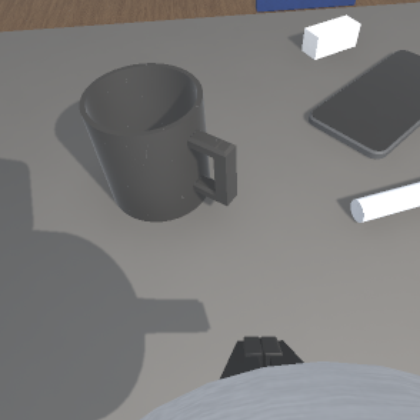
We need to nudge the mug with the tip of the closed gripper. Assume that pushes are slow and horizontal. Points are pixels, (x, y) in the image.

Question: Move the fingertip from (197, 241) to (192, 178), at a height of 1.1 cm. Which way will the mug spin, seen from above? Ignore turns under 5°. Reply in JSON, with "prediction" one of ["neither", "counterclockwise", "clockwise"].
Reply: {"prediction": "counterclockwise"}
